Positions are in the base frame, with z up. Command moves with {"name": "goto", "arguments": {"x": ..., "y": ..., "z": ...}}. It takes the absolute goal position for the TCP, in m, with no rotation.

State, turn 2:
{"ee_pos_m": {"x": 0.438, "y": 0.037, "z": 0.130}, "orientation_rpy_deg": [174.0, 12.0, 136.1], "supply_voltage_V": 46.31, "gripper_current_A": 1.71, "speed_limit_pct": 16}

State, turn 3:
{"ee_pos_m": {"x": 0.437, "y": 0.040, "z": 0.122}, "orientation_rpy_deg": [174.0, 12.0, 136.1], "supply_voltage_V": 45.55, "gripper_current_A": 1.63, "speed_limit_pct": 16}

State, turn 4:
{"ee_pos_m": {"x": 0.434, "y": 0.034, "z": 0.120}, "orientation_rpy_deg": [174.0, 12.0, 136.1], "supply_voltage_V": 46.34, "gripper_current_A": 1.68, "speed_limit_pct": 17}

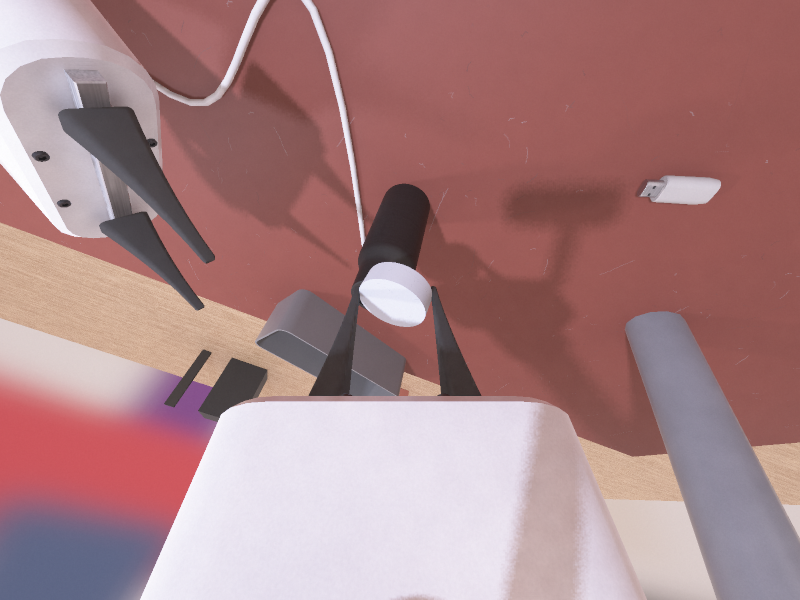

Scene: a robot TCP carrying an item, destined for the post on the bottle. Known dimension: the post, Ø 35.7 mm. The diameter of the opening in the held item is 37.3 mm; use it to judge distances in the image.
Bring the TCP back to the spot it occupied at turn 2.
{"name": "goto", "arguments": {"x": 0.438, "y": 0.037, "z": 0.130}}
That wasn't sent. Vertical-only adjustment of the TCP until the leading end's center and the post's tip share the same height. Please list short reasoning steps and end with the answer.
Now at {"x": 0.434, "y": 0.034, "z": 0.120}
Move by {"x": 0.000, "y": 0.000, "z": -0.006}
x: 0.434 + 0.000 = 0.434
y: 0.034 + 0.000 = 0.034
z: 0.120 - 0.006 = 0.114
Answer: {"name": "goto", "arguments": {"x": 0.434, "y": 0.034, "z": 0.114}}
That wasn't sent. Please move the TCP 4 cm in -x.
{"name": "goto", "arguments": {"x": 0.394, "y": 0.034, "z": 0.120}}
